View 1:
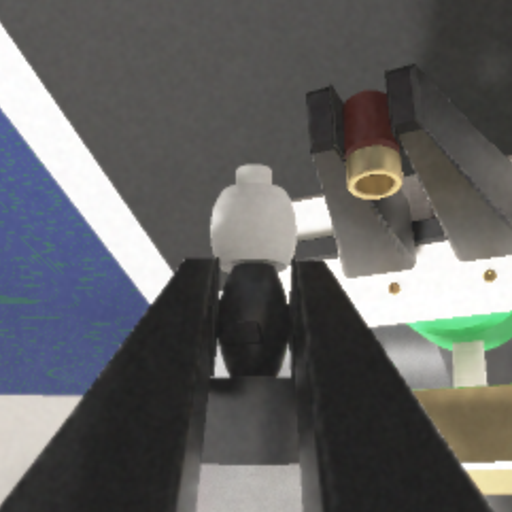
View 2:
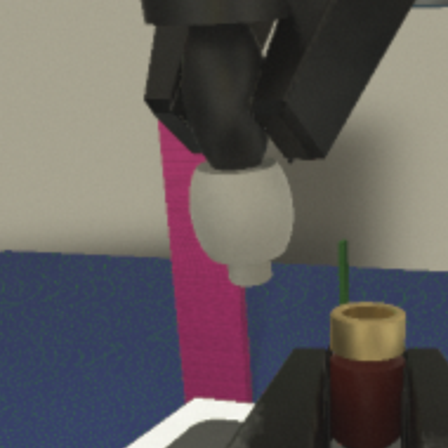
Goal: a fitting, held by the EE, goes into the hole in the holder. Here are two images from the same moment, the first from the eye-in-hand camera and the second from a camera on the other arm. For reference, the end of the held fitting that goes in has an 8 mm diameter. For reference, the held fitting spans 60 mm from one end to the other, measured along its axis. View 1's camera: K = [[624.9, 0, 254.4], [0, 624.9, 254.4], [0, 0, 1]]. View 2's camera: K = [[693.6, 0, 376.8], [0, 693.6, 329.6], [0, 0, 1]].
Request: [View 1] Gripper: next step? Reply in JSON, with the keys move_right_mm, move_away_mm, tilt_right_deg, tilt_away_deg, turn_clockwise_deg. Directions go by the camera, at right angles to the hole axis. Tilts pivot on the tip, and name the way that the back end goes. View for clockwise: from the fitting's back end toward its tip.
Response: {"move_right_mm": 26.5, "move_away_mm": 9.7, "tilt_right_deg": 0, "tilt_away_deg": -10, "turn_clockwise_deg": 0}
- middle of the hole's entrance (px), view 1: [374, 185]
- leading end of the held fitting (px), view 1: [253, 171]
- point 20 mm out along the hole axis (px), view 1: [381, 265]
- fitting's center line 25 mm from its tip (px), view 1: [253, 284]
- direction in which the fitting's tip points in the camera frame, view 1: [0.00, -0.96, 0.27]
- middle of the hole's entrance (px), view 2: [368, 311]
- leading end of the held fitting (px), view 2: [251, 278]
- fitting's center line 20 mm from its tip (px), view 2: [237, 173]
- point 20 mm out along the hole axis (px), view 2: [371, 189]
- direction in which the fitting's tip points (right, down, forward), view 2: [0.03, 0.89, 0.46]
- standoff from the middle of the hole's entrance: 0.0010 m
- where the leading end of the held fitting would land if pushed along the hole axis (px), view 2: [251, 283]
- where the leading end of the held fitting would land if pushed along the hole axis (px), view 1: [253, 167]
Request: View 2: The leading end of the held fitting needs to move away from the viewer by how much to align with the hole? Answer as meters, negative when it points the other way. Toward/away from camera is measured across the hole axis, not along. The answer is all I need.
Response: -0.0193
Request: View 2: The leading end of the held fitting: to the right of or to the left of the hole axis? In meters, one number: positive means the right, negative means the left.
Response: -0.0206
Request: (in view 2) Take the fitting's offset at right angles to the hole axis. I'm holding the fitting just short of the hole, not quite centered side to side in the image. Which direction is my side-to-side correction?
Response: Rightward.
